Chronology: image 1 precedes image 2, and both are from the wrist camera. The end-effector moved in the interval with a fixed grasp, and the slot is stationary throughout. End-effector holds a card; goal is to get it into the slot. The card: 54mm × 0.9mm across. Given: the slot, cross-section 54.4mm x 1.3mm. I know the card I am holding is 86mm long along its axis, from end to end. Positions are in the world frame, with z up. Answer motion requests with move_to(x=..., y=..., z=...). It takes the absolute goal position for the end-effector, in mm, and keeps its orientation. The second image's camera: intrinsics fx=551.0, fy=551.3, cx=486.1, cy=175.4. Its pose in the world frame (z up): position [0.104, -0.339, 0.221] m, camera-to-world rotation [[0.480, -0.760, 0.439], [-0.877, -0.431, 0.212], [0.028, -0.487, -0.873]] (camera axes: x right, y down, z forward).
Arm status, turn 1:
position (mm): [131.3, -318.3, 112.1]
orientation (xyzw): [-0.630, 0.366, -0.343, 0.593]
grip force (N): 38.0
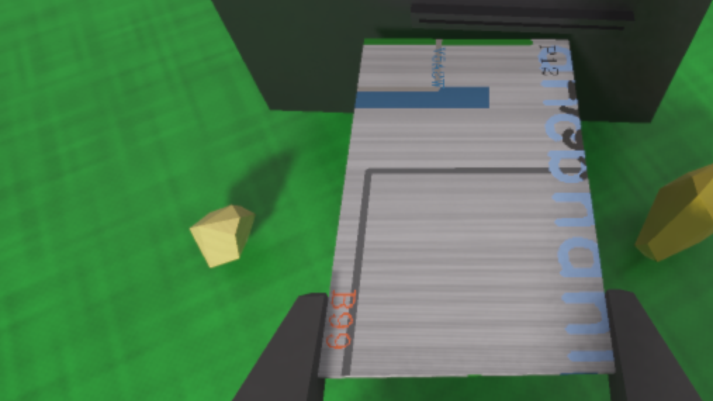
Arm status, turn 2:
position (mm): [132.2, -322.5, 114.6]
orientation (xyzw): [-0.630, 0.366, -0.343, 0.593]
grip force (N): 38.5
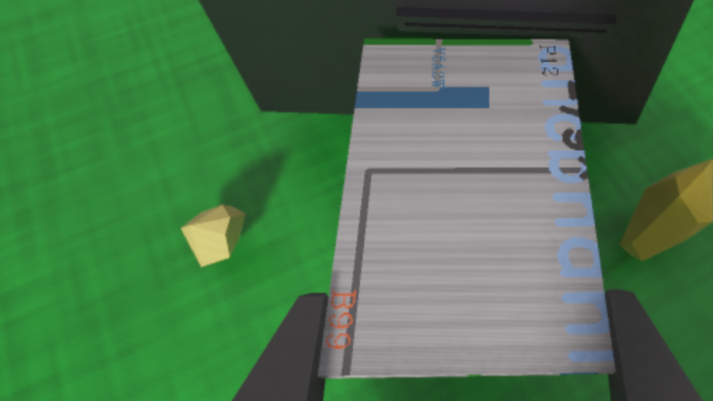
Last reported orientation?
[-0.630, 0.366, -0.343, 0.593]

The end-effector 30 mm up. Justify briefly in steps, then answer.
Now at [132.2, -322.5, 114.6]
Move by [0.0, 0.0, 30.0]
x: 132.2 + 0.0 = 132.2
y: -322.5 + 0.0 = -322.5
z: 114.6 + 30.0 = 144.6
Answer: move_to(x=132.2, y=-322.5, z=144.6)

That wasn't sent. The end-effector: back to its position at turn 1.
move_to(x=131.3, y=-318.3, z=112.1)
